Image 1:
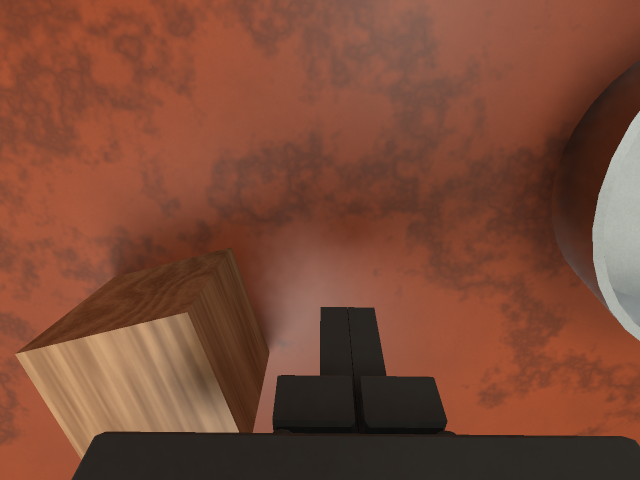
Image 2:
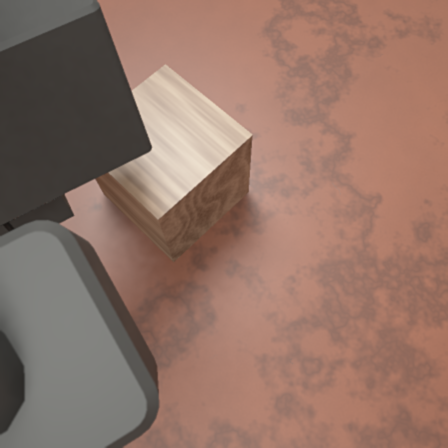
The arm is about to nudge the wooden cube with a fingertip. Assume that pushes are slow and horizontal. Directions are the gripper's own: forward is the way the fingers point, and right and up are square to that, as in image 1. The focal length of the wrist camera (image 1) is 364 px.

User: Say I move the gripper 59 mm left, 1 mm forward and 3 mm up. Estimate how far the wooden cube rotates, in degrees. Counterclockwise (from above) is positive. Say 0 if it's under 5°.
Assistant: 29

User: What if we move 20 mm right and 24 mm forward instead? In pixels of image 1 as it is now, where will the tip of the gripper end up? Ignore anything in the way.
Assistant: (393, 275)

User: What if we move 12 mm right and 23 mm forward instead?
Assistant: (372, 276)

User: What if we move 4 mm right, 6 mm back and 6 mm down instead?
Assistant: (359, 344)

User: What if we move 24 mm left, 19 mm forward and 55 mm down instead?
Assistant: (287, 374)
